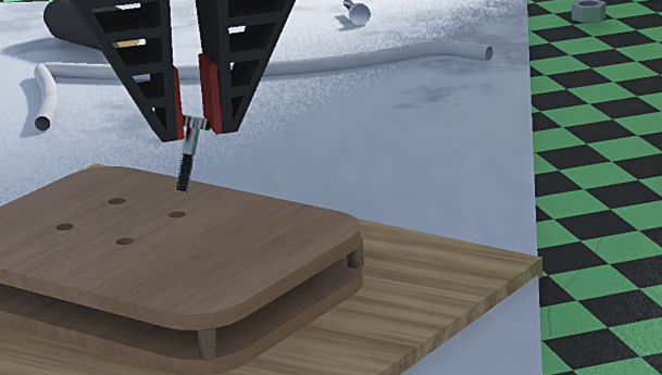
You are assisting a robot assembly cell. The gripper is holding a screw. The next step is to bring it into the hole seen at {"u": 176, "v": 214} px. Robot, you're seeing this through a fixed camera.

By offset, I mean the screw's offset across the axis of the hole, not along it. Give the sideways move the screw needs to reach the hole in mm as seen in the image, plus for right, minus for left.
-1.9 mm
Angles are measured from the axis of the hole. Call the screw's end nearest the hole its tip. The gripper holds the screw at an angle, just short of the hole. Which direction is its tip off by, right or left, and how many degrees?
Left, 16 degrees
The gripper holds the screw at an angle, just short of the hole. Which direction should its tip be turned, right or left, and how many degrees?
Right, 16 degrees
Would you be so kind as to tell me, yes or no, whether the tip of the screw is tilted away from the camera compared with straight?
No
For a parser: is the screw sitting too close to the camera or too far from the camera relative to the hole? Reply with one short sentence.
It is too close to the camera.
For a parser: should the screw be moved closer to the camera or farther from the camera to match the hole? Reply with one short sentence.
It should be moved farther from the camera.
